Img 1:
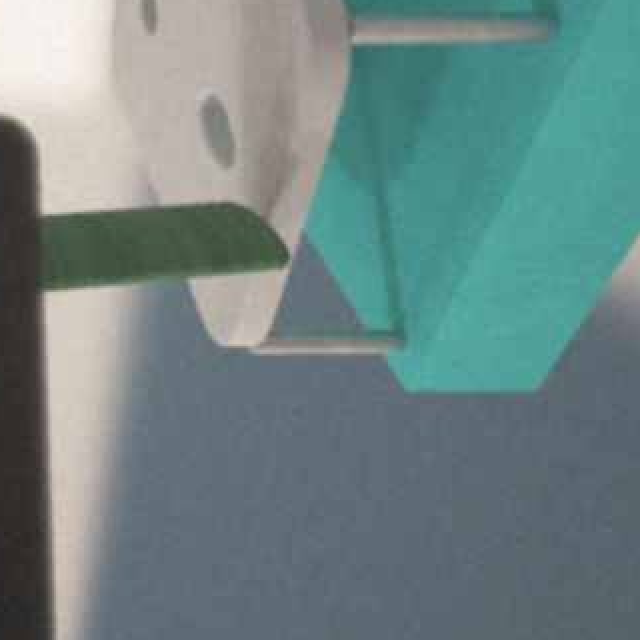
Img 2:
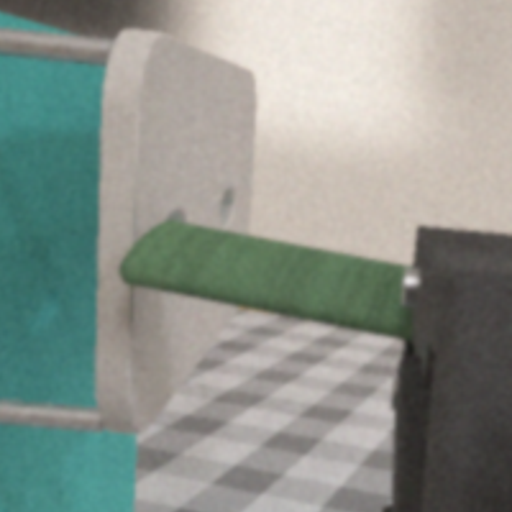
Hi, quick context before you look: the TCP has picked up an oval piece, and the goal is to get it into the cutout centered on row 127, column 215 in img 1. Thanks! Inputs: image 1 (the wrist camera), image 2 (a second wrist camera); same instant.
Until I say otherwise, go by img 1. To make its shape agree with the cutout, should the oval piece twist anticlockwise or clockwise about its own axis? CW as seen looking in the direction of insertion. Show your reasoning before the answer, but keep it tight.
Across its tip, its midline runs from (251, 249) to (256, 216)
Matched to the cutout, that would run from (249, 247) to (259, 218)
So it's rolled about 15° anticlockwise
So: clockwise

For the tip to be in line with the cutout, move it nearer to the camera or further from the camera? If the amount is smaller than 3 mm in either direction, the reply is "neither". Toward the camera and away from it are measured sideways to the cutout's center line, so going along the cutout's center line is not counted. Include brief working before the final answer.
Img 1: tip at (254, 233), cutout at (215, 127)
Img 2: tip at (145, 249), cutout at (174, 237)
Let g be the gap along the axis, d the offset away from img 1's camera, and s the offset downward in img 1
s ≈ 21.3 mm
In img 1 it looks -7.0 mm out along the axis: 0.95 g + 0.32 d - 0.02 s = -7.0
In img 2 it looks 2.8 mm across the axis (down is positive): -0.67 d - 0.74 s = 2.8
Solving: g = 2.4 mm, d = -27.7 mm
So: further

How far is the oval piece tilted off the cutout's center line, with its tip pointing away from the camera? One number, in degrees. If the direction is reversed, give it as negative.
+12

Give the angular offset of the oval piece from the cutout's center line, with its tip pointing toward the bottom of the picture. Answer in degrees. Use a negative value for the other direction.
-3
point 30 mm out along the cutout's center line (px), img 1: (80, 128)
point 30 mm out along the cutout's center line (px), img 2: (305, 249)
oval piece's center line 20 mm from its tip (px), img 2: (245, 269)
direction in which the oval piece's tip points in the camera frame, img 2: [-0.97, -0.19, 0.13]
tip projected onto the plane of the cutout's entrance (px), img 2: (133, 248)
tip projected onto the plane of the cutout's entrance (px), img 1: (267, 233)
